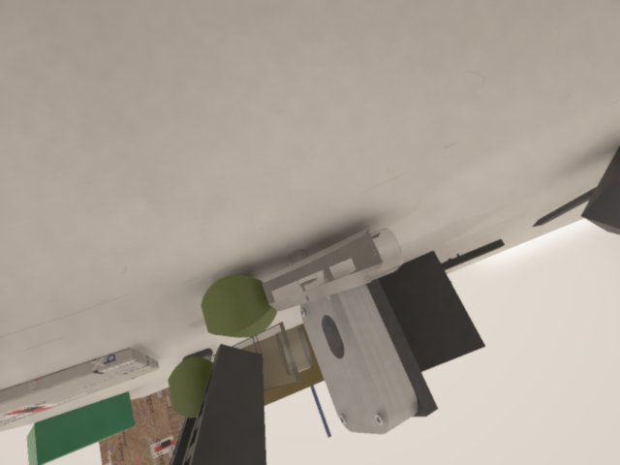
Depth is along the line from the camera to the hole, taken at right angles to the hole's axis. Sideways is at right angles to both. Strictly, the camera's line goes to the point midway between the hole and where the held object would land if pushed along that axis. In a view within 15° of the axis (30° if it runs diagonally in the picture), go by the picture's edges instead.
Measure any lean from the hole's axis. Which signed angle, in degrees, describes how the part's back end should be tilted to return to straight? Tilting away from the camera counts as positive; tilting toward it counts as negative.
-10°
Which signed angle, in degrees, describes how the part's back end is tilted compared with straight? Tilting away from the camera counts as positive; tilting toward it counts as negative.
+10°
